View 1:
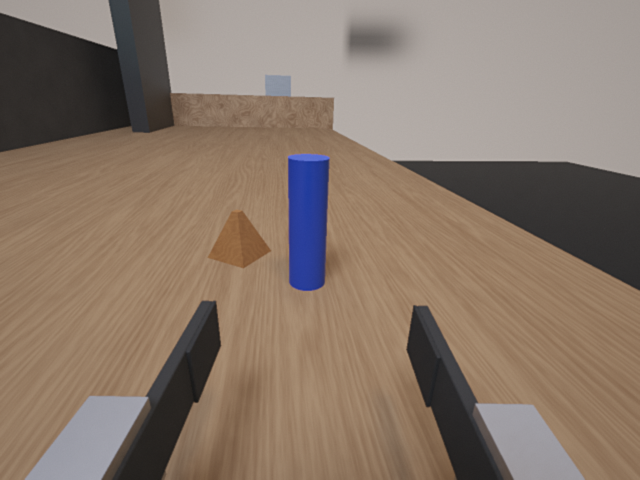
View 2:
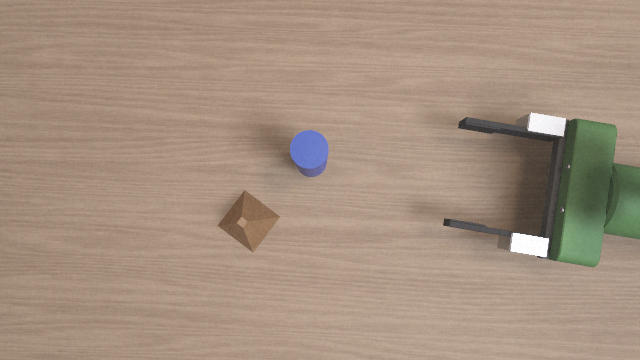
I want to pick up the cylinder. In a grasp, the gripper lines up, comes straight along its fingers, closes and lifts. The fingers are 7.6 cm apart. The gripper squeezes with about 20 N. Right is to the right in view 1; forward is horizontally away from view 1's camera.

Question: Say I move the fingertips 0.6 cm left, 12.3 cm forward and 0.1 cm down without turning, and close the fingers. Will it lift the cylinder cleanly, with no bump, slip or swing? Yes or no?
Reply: Yes

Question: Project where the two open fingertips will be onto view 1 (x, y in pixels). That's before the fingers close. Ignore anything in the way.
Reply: [257, 221] and [360, 224]

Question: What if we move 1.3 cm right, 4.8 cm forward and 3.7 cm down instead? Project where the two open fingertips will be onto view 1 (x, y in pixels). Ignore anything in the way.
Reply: [270, 324] and [402, 327]

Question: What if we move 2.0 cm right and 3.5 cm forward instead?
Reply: [278, 280] and [431, 284]
